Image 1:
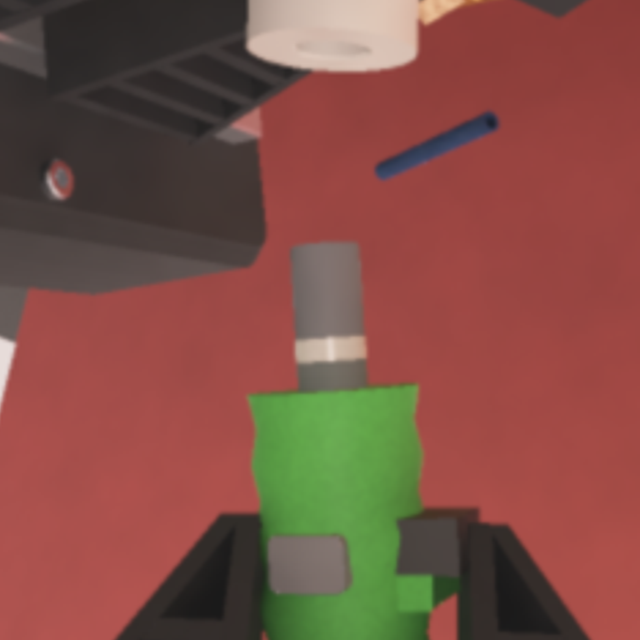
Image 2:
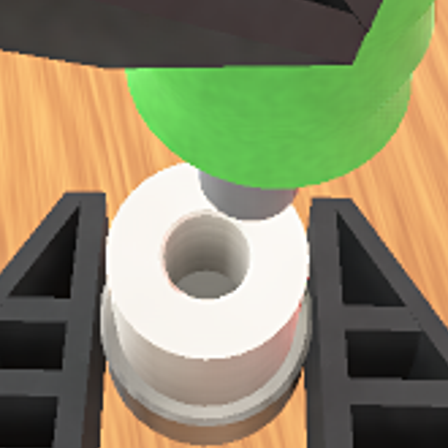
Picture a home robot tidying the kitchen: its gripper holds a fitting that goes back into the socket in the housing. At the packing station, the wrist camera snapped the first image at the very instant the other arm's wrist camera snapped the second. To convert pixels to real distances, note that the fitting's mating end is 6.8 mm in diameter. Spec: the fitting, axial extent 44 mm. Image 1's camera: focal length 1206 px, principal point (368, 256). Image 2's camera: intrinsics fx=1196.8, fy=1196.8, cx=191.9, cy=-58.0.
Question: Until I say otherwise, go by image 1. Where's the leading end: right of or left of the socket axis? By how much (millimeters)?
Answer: 0 mm

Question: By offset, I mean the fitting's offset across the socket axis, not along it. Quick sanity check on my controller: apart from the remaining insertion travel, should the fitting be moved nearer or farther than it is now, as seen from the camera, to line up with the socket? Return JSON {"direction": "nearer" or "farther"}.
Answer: {"direction": "nearer"}

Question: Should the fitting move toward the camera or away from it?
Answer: toward

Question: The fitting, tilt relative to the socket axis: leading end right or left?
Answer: left

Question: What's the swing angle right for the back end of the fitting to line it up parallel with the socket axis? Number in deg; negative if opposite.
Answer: -6.0
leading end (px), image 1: (324, 245)
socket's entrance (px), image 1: (331, 50)
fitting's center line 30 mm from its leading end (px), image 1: (343, 556)
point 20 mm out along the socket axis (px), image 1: (322, 257)
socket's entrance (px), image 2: (207, 255)
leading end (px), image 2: (248, 176)
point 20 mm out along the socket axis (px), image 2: (209, 150)
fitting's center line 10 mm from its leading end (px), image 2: (262, 96)
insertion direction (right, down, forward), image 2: [0.00, 0.56, 0.83]
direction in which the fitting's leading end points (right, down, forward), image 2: [-0.05, 0.64, 0.77]
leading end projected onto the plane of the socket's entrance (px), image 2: (240, 270)
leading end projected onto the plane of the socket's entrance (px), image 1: (332, 58)
